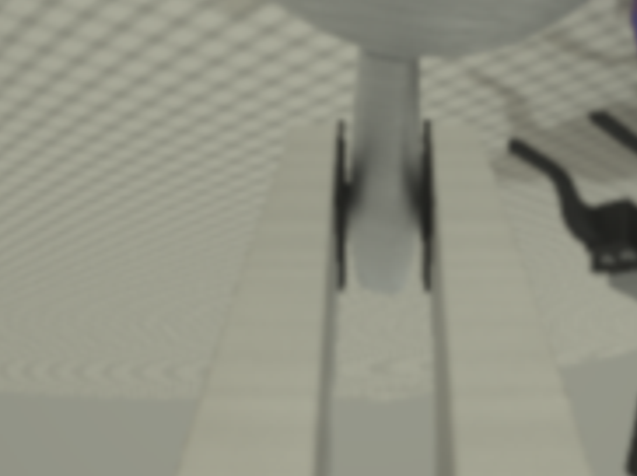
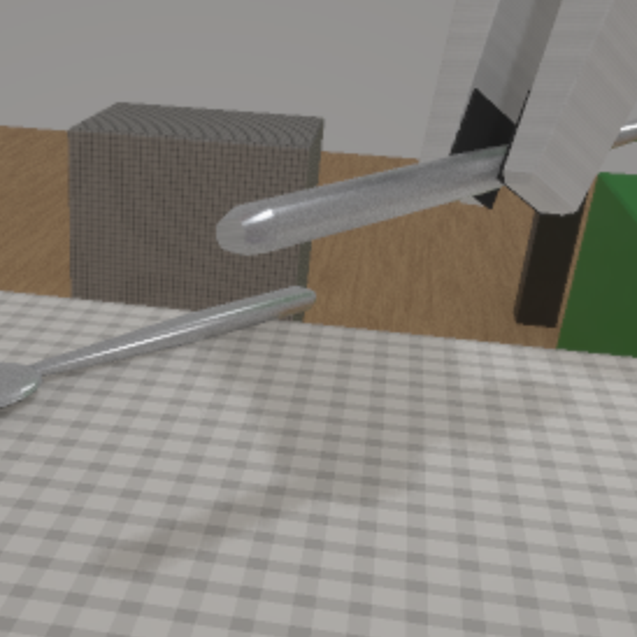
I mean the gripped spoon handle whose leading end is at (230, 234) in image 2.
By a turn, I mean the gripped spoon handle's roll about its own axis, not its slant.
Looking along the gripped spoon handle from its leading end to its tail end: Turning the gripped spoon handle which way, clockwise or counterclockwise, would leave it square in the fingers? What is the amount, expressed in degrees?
13° clockwise

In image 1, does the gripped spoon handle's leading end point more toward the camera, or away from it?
away

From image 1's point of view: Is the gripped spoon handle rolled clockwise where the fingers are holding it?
yes

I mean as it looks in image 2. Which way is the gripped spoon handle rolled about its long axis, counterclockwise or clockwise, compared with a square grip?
counterclockwise

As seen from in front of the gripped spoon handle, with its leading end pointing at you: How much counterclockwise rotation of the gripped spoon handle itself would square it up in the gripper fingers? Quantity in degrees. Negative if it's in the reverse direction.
-13

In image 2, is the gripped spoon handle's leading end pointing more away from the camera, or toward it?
toward
